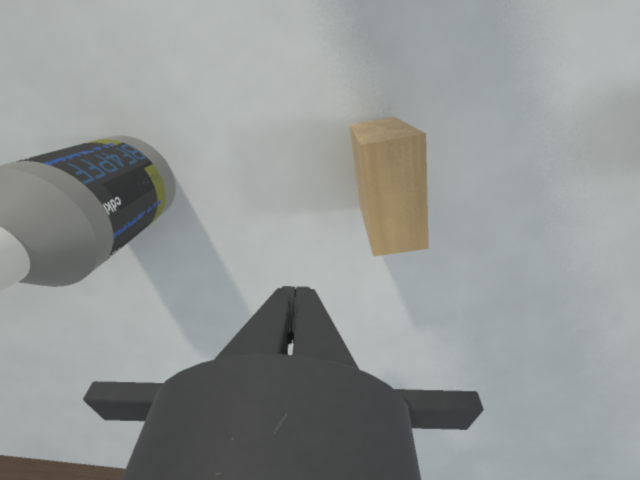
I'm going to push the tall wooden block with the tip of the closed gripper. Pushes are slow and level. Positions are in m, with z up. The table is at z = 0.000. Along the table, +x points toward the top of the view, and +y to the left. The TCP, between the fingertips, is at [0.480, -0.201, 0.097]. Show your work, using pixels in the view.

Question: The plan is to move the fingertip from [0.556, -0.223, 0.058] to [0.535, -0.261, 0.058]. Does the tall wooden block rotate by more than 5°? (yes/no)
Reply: Center of mass: [384, 180]
Path: [348, 90] to [432, 140]
Looking along the push, its line passes 0.029 m left of the center of mass.
Pushing on the left turns it clockwise.
Answer: yes
